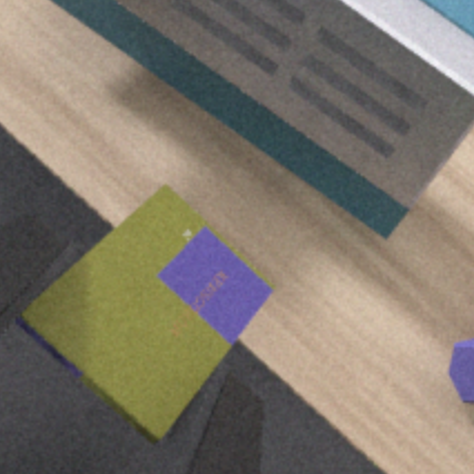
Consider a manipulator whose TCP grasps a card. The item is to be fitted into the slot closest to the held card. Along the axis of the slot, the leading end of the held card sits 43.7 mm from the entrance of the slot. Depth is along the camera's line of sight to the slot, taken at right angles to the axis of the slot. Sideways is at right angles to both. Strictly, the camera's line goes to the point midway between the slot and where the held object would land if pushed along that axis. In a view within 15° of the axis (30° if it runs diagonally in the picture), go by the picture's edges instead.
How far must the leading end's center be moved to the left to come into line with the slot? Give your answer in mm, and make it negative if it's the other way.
-2
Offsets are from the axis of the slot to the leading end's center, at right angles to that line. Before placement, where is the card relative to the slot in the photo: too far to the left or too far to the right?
It's too far to the left.
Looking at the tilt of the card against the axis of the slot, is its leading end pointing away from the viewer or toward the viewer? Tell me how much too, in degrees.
0°
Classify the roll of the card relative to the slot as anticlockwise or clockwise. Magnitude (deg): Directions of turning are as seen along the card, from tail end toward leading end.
clockwise, 12°
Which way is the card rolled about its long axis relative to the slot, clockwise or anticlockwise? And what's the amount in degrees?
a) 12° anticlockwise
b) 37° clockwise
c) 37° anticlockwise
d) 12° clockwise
d
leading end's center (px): x=218, y=238
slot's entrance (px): x=340, y=117
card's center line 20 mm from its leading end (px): x=143, y=320
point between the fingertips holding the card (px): x=137, y=321
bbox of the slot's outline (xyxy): [286, 75, 395, 159]
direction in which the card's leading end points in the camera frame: [0.32, -0.46, 0.83]
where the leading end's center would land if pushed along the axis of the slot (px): x=332, y=114
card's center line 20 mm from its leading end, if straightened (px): x=143, y=320
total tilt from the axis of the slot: 0°
